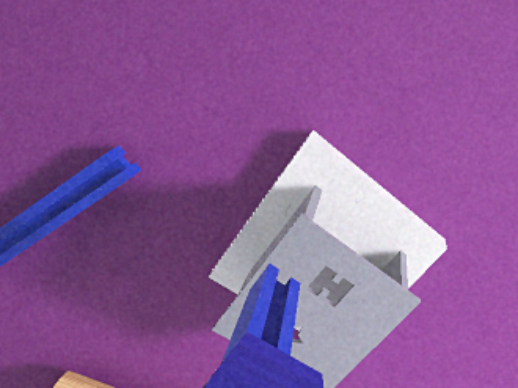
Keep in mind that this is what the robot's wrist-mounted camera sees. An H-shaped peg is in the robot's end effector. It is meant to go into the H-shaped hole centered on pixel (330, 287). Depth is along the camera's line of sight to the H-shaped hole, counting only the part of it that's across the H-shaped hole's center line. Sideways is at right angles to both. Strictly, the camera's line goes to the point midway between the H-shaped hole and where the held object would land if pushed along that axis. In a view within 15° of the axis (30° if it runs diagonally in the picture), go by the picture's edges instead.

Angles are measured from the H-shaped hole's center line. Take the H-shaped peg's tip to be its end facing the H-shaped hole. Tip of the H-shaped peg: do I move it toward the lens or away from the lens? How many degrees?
Toward the lens, 12°
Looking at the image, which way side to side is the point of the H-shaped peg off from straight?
Left
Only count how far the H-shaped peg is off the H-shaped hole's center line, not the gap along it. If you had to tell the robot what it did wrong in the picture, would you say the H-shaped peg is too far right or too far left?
I'd say it's too far left.
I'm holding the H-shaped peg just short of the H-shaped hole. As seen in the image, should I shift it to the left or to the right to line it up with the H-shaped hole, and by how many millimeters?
To the right, 15 mm
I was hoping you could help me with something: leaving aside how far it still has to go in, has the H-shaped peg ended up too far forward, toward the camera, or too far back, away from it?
forward
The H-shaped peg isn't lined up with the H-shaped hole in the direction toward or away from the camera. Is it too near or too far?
Too near
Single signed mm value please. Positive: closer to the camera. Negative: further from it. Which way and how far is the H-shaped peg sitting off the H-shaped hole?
6
